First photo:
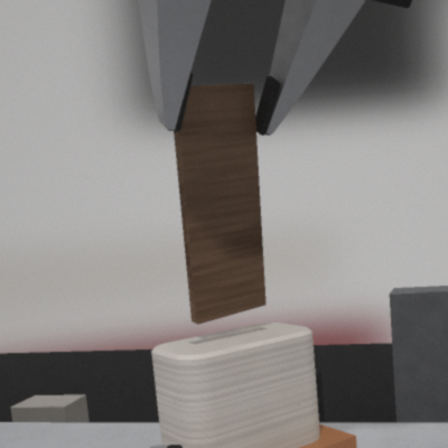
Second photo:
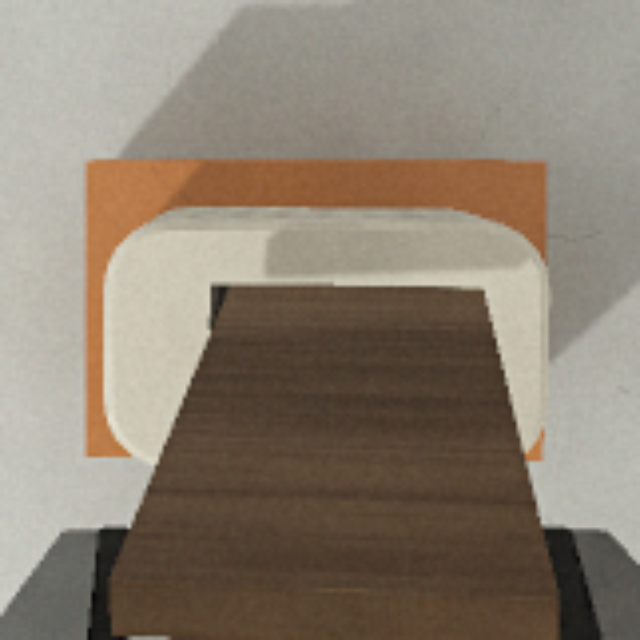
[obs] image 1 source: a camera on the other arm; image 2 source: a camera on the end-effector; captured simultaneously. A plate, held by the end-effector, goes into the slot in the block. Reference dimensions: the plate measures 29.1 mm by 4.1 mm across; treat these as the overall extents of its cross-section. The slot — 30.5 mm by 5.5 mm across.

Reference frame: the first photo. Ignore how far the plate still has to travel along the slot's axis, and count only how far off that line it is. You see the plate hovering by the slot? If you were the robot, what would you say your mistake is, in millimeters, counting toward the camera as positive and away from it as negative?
-2.3 mm
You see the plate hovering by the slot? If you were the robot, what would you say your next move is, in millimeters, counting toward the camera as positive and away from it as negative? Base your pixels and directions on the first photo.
+2.3 mm
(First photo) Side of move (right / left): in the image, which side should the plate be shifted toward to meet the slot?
Left
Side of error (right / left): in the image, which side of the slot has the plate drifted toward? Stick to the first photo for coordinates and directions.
Right
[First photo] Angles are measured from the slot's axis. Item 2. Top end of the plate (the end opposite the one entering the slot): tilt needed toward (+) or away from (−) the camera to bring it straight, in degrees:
-11°
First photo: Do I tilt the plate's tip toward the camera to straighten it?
Yes.
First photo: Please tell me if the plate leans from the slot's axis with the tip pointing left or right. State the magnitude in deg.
1° left
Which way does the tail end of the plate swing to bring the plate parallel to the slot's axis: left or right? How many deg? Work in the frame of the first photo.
1° left
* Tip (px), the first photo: (230,313)
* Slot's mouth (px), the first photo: (229,335)
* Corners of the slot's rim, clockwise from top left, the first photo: (187,342), (259,327), (268,328), (195,344)
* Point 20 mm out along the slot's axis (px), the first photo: (224,279)
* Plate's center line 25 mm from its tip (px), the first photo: (224,245)
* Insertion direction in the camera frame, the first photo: [0.07, 0.99, 0.14]
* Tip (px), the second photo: (356,302)
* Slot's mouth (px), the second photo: (335,308)
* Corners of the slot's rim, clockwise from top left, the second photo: (209,285), (461,286), (461,331), (209,330)
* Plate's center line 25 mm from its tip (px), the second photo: (350,368)
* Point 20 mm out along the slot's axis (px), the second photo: (344,328)
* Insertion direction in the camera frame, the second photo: [0.03, -0.04, 1.00]
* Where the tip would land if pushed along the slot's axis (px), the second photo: (352,296)
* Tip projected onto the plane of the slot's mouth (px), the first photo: (231,333)
